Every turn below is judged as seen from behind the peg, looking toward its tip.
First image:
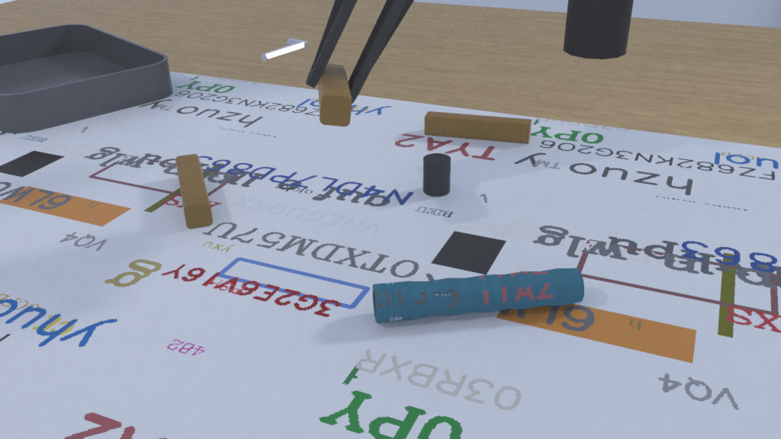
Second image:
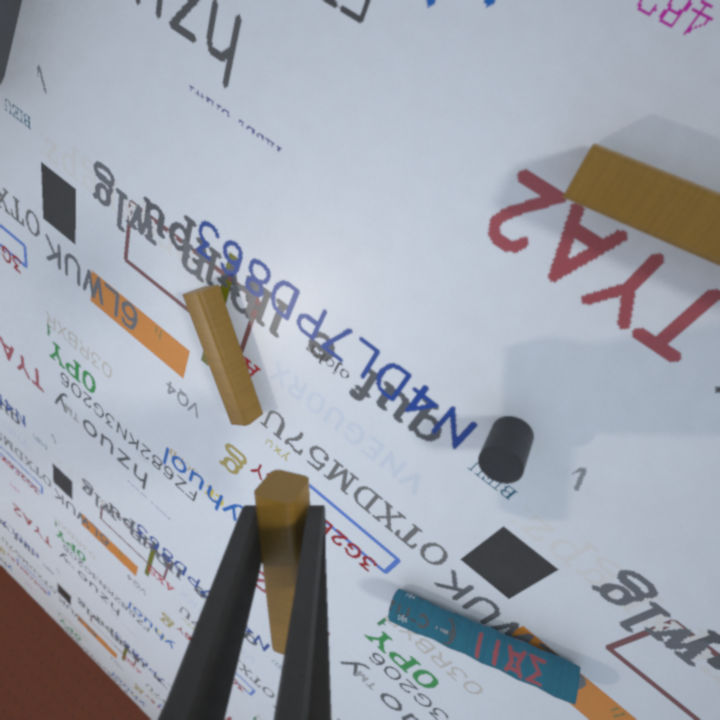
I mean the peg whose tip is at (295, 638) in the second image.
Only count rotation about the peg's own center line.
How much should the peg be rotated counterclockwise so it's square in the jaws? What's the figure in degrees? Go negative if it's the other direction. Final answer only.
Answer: 20
